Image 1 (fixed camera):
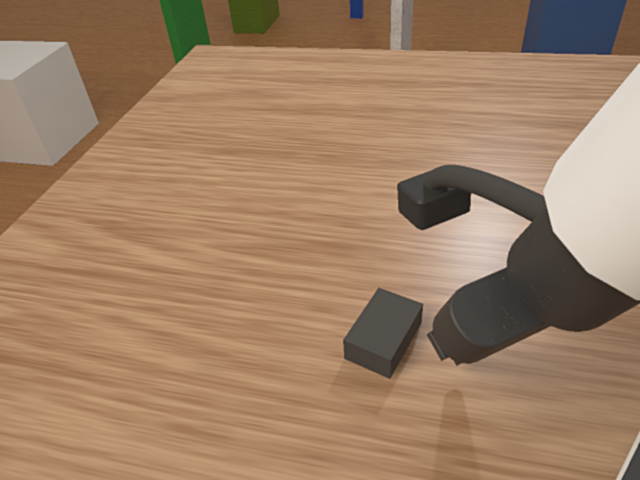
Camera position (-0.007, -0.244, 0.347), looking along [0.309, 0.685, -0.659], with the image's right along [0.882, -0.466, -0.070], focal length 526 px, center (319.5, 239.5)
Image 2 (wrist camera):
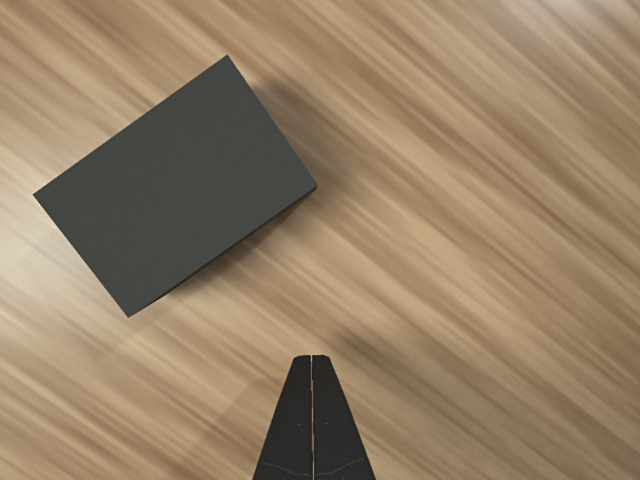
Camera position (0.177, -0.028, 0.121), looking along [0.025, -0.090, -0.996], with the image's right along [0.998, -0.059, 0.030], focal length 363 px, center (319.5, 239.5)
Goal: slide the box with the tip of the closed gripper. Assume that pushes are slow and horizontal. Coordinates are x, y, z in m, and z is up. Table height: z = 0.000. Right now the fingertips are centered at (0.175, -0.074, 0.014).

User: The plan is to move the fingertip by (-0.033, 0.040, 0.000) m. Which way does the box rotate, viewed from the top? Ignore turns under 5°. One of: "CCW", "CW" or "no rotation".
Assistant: CW
